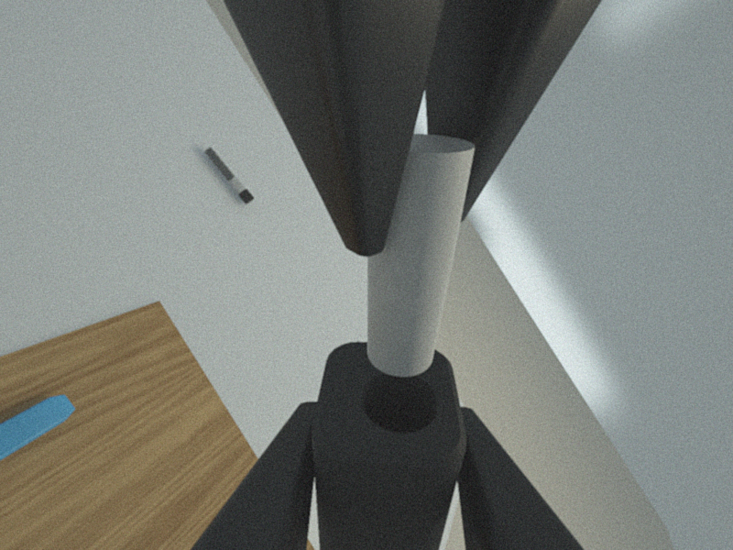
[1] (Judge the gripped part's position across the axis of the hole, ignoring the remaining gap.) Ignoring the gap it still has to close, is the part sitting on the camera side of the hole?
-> No
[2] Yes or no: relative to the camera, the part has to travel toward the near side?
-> Yes
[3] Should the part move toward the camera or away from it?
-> toward
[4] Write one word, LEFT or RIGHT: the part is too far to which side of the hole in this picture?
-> LEFT
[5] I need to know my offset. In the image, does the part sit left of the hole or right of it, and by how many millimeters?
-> Left of it, 0.9 mm
